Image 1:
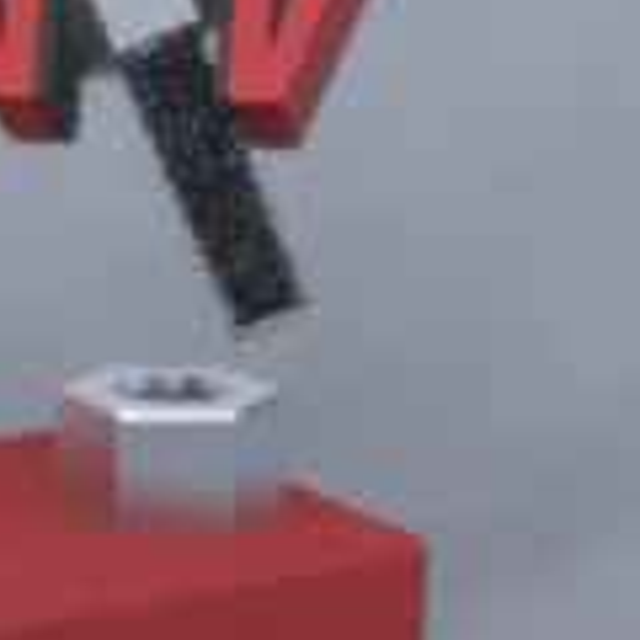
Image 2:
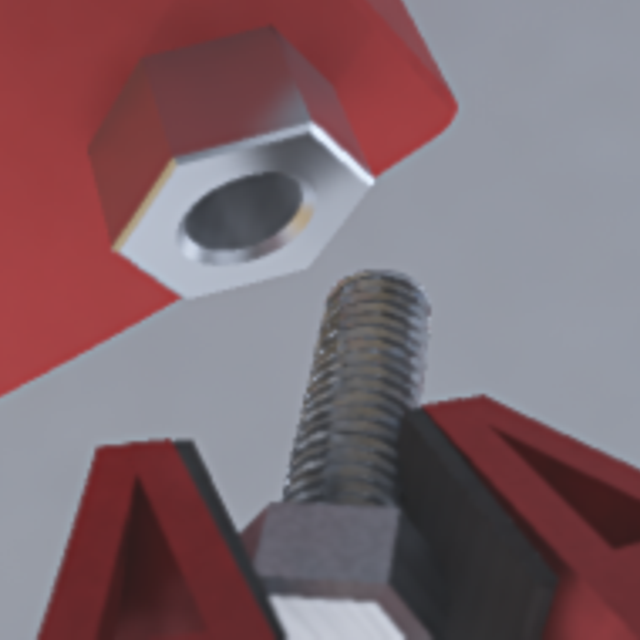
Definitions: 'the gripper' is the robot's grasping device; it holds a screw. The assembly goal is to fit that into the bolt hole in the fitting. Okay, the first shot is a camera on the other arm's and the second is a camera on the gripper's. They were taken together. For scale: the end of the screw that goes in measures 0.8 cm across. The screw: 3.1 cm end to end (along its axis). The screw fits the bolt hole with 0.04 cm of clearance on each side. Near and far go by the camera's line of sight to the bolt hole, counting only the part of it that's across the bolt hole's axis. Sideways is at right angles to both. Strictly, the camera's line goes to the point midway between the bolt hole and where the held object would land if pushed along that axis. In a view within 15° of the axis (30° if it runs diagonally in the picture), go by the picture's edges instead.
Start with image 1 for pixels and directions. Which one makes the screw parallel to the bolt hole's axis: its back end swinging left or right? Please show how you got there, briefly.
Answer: Tip at (275, 325)
20 mm back along its center line: (179, 100)
If it were straight, that would be at (284, 80)
The difference has a component of 104.2 px left
At about 12.45 px/mm, that's 104.2 / 12.45 = 8.4 mm
Its back end leans asin(8.4 / 20) = 25° that way, so its tip points right
=> right
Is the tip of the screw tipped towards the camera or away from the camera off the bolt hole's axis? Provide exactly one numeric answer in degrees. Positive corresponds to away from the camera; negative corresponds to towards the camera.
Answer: -15
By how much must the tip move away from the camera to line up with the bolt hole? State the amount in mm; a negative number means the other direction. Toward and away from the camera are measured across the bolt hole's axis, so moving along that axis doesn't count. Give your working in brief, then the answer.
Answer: Image 1: tip at (275, 325), bolt hole at (171, 388)
Image 2: tip at (378, 308), bolt hole at (247, 220)
Let g be the gap along the axis, d the offset away from image 1's camera, and s the offset to the right in image 1
s ≈ 8.4 mm
In image 1 it looks 5.3 mm out along the axis: 0.97 g + 0.24 d = 5.3
In image 2 it looks 9.5 mm out along the axis: 0.81 g - 0.57 d + 0.15 s = 9.5
Solving: g = 6.7 mm, d = -5.0 mm
=> 5.0
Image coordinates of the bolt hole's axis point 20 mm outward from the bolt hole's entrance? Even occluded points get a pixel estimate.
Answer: (178, 151)
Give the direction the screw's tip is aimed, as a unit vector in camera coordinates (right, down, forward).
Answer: [0.39, 0.92, 0.07]
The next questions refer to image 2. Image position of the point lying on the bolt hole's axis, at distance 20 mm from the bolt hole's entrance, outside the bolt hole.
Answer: (324, 456)
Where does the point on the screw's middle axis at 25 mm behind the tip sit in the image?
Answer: (329, 576)
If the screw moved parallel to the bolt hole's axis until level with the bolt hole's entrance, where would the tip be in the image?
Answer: (350, 238)
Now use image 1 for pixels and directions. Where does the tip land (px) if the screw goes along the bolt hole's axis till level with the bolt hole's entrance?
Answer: (272, 406)
